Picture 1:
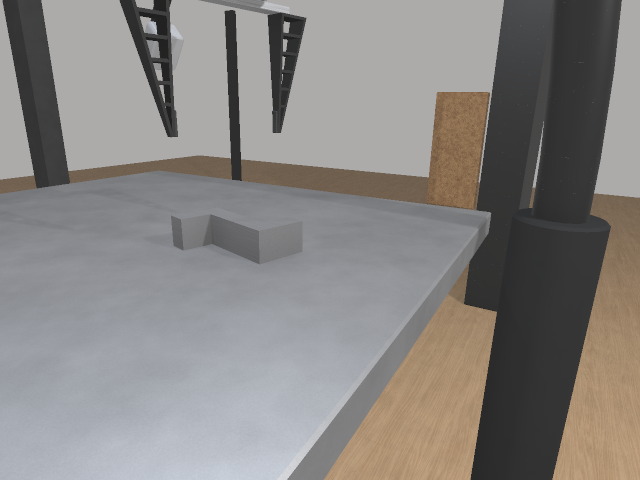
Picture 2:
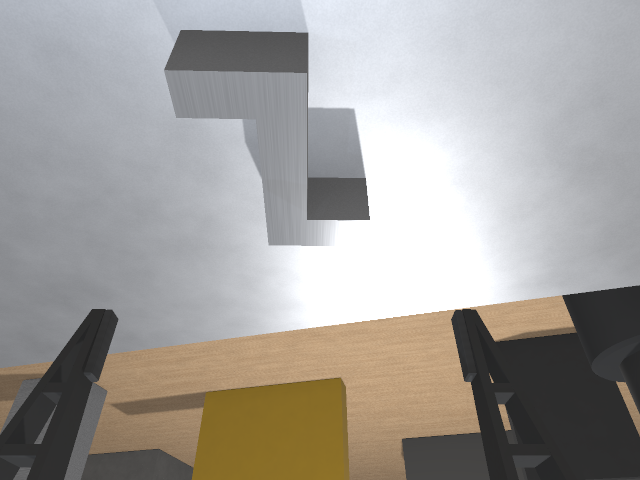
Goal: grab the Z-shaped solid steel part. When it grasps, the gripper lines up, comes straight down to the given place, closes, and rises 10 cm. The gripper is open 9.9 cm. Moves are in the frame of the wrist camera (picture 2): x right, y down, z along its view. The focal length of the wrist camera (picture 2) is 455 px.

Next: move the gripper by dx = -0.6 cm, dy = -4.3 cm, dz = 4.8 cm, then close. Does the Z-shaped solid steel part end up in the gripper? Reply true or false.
false
